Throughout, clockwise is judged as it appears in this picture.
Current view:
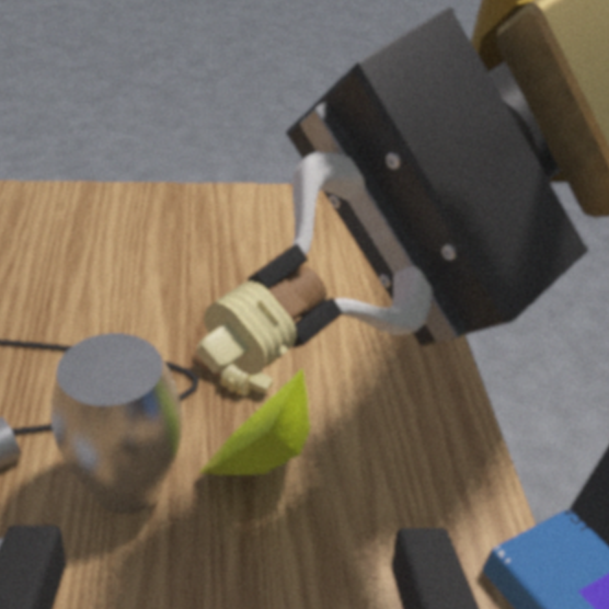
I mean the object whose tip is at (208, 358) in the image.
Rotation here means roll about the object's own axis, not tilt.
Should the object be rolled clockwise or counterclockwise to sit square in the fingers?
clockwise

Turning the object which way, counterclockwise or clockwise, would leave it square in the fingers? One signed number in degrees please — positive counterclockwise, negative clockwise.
-10

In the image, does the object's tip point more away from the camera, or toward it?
toward
